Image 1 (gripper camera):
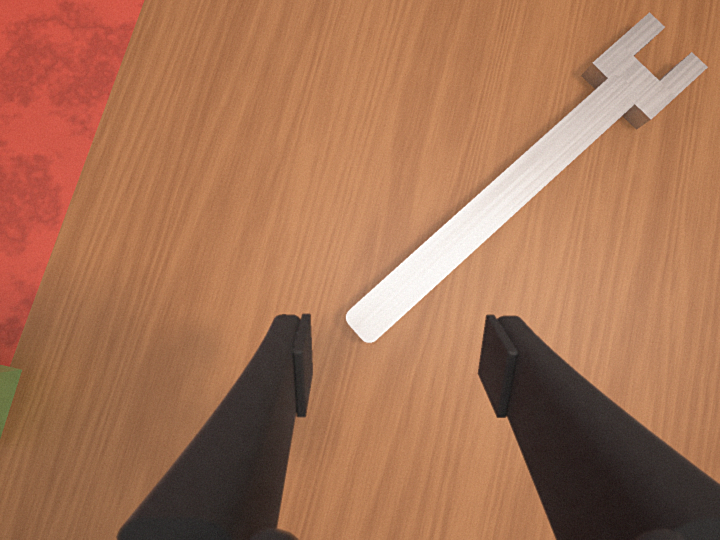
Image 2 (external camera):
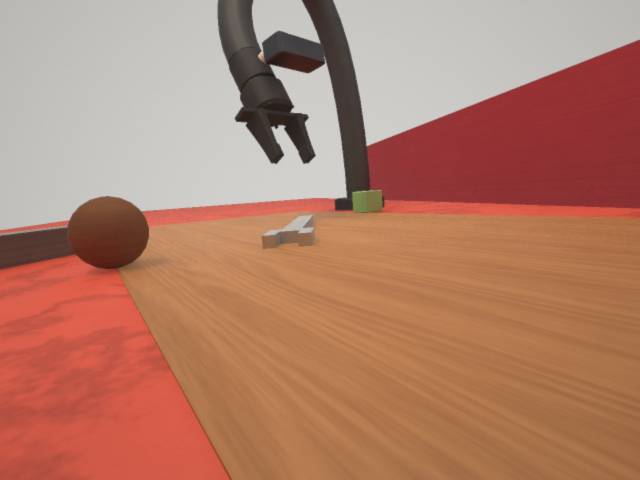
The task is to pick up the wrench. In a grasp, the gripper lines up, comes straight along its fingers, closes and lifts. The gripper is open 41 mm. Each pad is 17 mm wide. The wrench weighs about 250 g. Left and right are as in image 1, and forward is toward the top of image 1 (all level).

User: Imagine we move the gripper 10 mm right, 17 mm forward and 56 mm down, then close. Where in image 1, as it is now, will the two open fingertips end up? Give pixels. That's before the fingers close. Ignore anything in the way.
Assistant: (355, 290) and (463, 291)

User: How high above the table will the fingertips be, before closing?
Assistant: 18 mm

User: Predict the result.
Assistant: The fingers miss it, and close on air.
